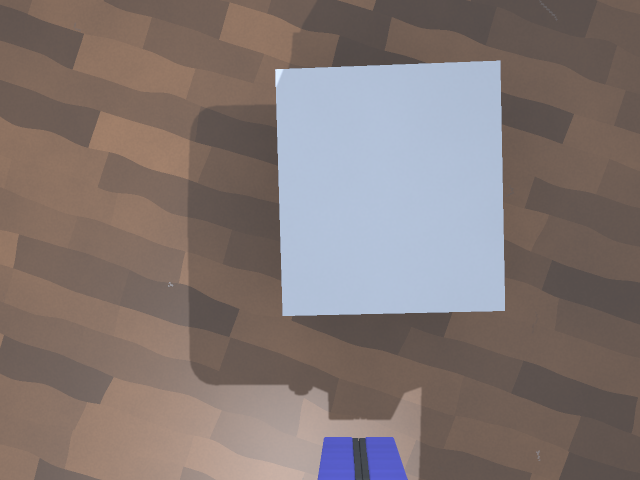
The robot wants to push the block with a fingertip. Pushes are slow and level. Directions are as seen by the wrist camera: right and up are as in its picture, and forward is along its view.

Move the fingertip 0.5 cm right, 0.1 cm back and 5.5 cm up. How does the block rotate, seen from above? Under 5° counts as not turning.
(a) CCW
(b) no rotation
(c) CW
b

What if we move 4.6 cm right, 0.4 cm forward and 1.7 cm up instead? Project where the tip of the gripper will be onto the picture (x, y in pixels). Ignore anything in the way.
(504, 395)

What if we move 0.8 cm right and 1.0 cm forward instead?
(379, 439)
